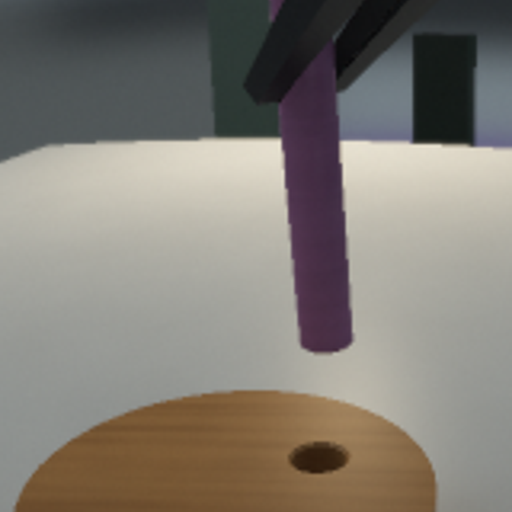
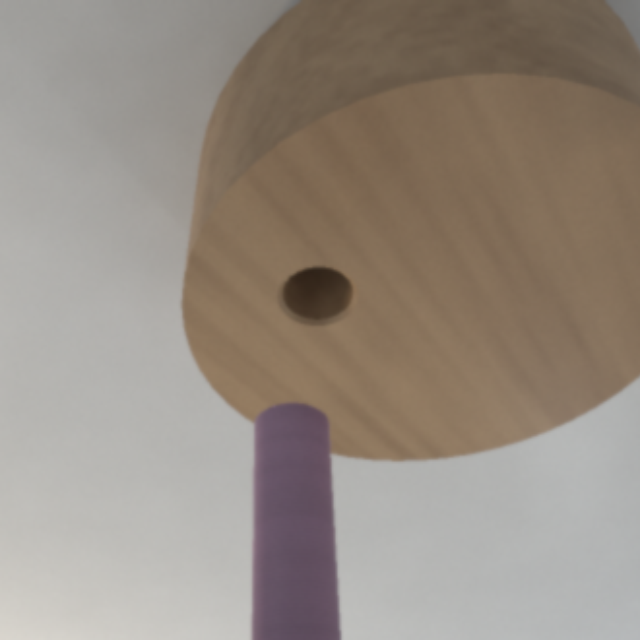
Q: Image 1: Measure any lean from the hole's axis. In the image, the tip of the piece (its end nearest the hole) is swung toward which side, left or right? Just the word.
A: right
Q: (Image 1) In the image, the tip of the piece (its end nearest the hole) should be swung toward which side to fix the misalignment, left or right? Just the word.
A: left
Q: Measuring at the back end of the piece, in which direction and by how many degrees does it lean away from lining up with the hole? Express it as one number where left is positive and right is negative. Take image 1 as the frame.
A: +2°
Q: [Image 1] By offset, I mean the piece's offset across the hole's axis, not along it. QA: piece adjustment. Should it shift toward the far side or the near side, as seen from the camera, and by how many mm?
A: Near side, 4 mm
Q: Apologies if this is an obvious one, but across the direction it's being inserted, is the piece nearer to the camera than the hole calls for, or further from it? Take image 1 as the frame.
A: further
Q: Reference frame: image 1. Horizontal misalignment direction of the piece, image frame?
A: right
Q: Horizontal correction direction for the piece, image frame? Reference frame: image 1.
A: left
